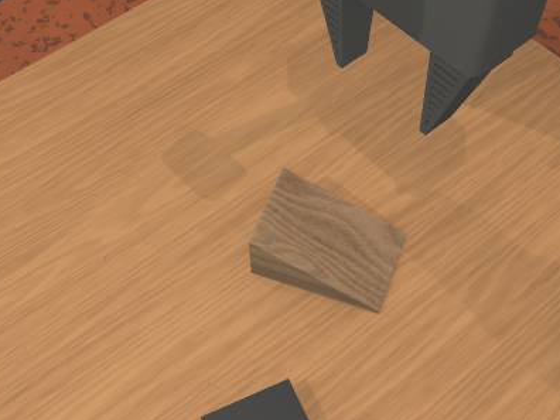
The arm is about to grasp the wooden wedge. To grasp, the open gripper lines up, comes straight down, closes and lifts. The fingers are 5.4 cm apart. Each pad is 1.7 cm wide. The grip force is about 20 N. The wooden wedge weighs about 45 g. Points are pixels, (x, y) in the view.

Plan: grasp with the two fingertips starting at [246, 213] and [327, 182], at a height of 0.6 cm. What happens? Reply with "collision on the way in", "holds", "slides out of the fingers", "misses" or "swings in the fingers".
slides out of the fingers
